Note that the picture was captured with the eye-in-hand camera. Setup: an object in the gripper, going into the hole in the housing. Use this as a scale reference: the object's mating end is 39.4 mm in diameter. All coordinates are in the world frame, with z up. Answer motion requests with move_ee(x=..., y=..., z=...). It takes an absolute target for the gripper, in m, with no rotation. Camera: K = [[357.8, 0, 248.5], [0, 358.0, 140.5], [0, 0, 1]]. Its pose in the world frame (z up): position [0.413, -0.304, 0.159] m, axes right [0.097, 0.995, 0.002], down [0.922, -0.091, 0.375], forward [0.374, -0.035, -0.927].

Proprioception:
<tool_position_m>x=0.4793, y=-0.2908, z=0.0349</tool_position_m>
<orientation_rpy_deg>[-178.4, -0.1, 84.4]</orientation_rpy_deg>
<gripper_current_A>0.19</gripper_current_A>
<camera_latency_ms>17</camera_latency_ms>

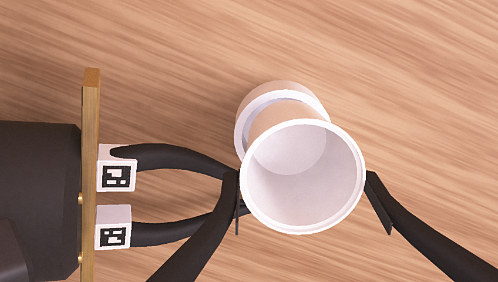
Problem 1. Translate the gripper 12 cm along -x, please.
move_ee(x=0.3593, y=-0.2908, z=0.0349)
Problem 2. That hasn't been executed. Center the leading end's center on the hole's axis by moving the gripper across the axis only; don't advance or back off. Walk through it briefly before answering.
Now at x=0.4793, y=-0.2908, z=0.0349
Move by x=0.0020, y=-0.0019, z=0.0000
x: 0.4793 + 0.0020 = 0.4813
y: -0.2908 - 0.0019 = -0.2927
z: 0.0349 + 0.0000 = 0.0349
Answer: move_ee(x=0.4813, y=-0.2927, z=0.0349)
